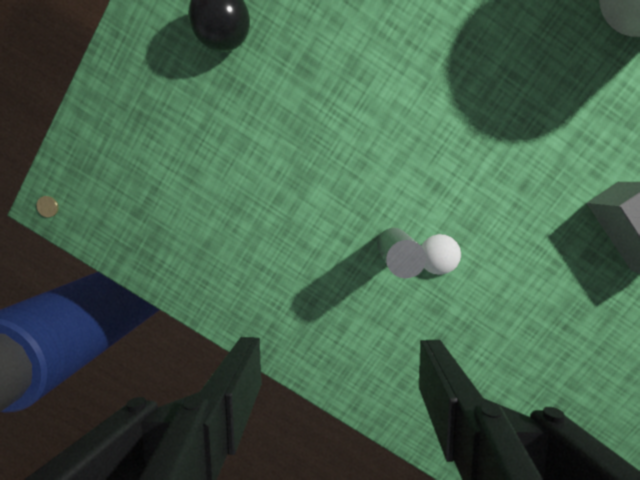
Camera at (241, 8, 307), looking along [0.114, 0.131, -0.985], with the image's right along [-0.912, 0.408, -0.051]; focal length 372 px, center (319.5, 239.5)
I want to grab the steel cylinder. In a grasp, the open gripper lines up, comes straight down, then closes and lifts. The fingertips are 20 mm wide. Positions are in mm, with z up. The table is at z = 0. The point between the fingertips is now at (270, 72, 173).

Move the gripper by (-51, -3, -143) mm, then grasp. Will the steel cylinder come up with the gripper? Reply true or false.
true
